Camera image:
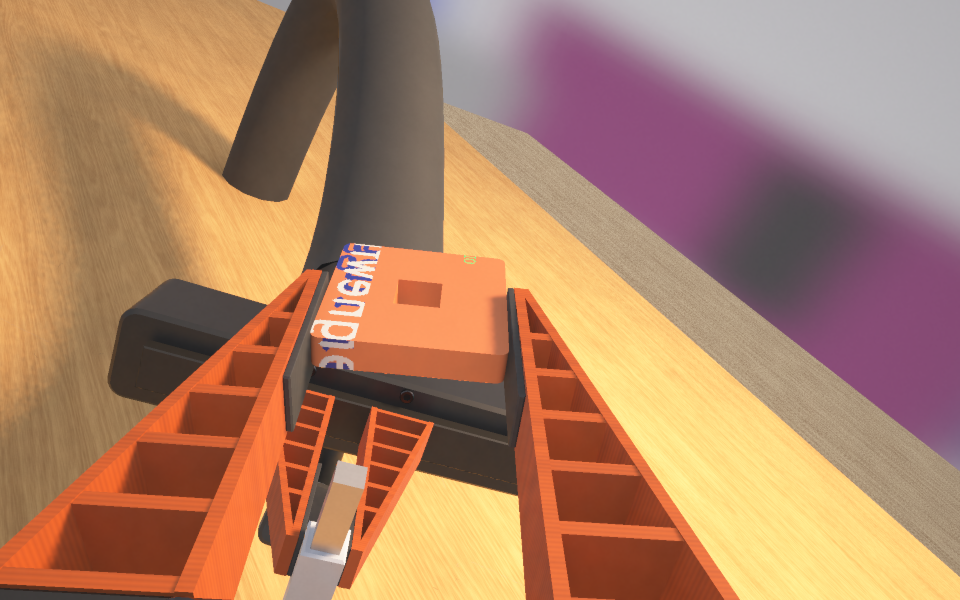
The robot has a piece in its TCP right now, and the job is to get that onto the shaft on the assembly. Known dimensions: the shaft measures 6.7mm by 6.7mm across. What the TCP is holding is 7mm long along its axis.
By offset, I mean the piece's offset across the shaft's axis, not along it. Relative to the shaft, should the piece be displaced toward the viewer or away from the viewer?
Toward the viewer

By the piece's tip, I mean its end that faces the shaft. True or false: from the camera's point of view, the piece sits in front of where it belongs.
False

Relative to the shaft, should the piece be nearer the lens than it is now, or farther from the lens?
Nearer

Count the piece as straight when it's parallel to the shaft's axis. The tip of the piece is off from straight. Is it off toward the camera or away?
away

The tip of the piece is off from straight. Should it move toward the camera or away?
toward

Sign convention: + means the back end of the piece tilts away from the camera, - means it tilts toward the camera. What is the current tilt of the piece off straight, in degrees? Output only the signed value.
-7

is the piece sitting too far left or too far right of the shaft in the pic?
too far right

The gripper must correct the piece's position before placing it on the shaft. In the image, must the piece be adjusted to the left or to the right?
To the left

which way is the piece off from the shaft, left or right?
right

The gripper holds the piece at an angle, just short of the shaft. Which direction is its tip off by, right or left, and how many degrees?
Right, 13 degrees

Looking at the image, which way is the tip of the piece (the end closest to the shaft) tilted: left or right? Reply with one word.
right

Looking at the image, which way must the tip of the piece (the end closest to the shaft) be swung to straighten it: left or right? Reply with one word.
left
